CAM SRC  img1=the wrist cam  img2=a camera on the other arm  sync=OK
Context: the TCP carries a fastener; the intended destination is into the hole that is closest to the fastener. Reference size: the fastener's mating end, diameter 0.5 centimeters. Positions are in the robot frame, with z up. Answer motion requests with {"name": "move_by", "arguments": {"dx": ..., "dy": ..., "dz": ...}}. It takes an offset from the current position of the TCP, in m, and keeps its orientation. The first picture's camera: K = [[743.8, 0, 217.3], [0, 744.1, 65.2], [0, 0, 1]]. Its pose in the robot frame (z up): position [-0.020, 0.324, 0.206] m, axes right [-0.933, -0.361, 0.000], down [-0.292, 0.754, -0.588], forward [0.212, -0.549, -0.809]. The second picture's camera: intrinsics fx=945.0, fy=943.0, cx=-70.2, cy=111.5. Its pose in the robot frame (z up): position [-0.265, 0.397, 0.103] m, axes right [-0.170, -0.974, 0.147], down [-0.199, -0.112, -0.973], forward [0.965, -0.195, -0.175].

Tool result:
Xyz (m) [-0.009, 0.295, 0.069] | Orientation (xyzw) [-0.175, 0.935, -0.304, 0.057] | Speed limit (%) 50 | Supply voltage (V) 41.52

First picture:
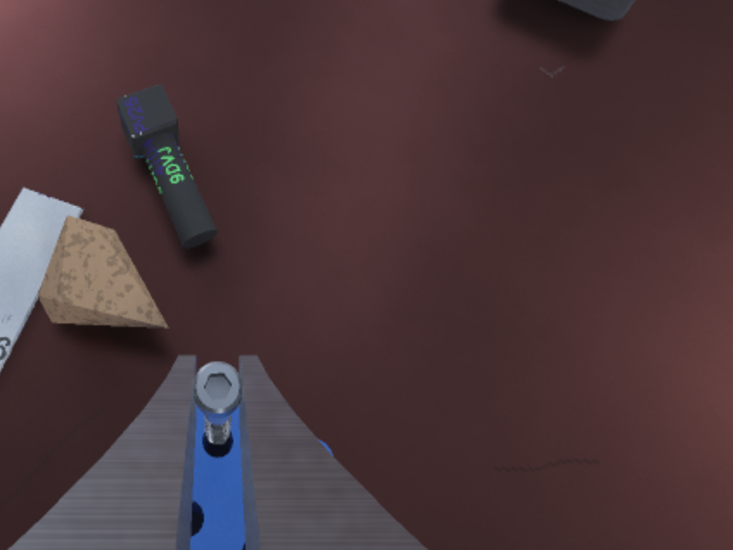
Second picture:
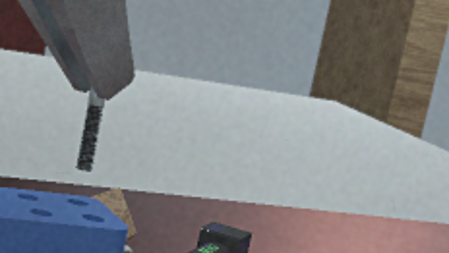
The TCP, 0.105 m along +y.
{"name": "move_by", "arguments": {"dx": 0.000, "dy": 0.105, "dz": 0.000}}
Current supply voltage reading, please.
41.52 V
